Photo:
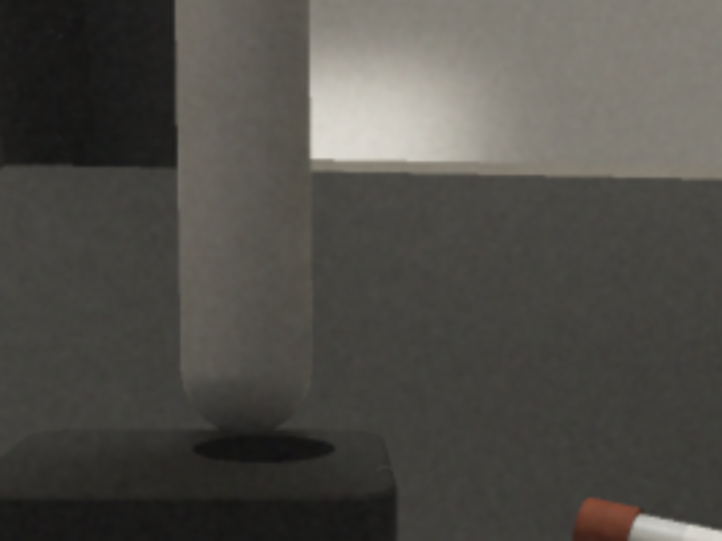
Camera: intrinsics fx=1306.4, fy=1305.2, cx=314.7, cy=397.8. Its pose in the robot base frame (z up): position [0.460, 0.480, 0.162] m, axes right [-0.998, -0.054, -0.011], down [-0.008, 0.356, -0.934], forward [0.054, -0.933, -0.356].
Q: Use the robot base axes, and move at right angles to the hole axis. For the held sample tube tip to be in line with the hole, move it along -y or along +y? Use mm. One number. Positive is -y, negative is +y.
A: -7

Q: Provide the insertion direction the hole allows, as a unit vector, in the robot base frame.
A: [0.00, 0.21, -0.98]

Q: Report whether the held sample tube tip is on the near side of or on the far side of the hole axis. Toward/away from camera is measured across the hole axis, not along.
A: Far side

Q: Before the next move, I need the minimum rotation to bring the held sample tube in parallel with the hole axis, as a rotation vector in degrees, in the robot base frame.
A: [-4, -1, 0]

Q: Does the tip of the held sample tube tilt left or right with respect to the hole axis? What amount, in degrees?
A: 0°

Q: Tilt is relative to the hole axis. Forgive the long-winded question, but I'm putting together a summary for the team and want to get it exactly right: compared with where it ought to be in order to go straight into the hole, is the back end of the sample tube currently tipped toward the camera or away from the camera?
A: Away

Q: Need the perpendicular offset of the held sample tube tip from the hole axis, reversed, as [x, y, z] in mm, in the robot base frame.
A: [-2.3, 6.5, 1.4]

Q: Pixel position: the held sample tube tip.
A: (247, 433)

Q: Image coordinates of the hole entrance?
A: (263, 448)

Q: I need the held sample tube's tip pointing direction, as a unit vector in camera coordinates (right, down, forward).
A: [0.01, 1.00, 0.08]

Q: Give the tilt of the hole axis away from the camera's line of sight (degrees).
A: 79

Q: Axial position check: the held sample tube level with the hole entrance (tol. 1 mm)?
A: Yes

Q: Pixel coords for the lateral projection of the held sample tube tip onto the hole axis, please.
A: (263, 445)

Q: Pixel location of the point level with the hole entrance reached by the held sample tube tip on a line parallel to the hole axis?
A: (247, 435)
